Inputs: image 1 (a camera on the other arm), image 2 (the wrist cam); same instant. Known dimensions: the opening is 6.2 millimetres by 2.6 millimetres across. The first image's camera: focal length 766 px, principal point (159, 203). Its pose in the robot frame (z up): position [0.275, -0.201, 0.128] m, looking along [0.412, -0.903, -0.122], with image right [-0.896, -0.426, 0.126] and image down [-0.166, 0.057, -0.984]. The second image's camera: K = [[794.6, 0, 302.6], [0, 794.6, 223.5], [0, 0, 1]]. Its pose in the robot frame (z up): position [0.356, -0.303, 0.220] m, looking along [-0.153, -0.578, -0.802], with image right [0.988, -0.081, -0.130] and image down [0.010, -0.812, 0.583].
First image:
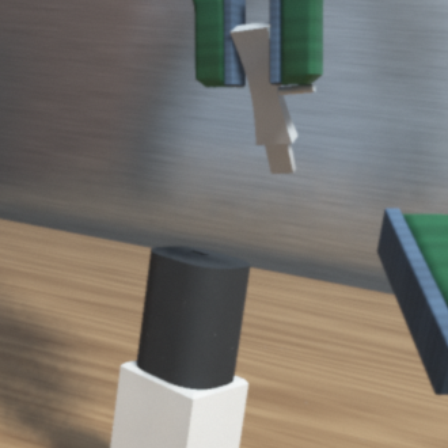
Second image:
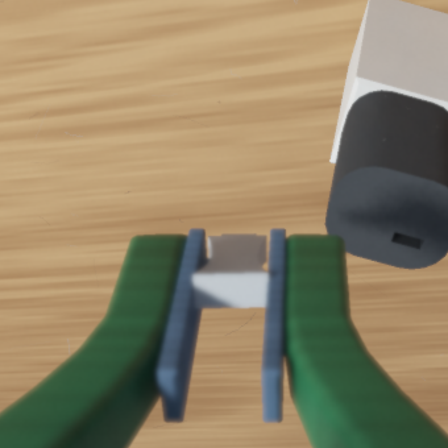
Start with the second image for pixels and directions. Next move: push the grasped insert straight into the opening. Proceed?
Not yet. Tilt the grasped insert's back end 7° left and 28° away from the camera, pivoting on its tip. Turn it 15° clockwise, as seen from its back end. Shift the grasped insert 30 mm right and 15 mm away from the camera. Then push it straight in.
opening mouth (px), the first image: (197, 252)
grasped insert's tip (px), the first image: (283, 171)
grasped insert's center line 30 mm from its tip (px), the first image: (257, 53)
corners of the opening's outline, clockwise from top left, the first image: (186, 250), (192, 250), (209, 254), (203, 255)
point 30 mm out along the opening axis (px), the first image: (212, 147)
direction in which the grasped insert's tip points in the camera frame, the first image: [0.26, 0.87, 0.42]
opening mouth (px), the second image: (407, 240)
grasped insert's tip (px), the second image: (239, 239)
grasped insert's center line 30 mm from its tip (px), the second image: (232, 279)
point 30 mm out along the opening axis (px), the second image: (403, 344)
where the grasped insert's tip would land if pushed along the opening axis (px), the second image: (266, 154)
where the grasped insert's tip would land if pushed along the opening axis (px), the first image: (267, 283)

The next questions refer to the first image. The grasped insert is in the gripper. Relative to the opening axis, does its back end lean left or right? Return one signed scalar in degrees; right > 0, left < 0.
-20

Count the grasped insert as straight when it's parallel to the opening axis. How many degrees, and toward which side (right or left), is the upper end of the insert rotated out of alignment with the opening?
20° to the left

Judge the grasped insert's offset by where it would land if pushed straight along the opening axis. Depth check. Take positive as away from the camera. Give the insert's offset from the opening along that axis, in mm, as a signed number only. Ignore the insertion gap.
-28
